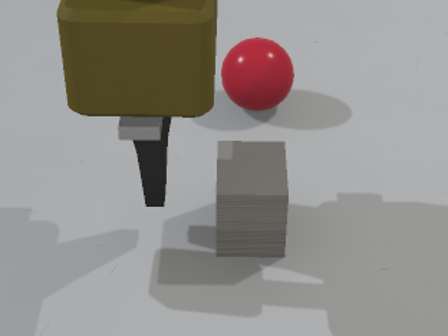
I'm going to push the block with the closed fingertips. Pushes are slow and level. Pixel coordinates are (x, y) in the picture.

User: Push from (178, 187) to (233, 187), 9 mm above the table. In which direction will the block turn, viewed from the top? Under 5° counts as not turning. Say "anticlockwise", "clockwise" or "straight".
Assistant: clockwise
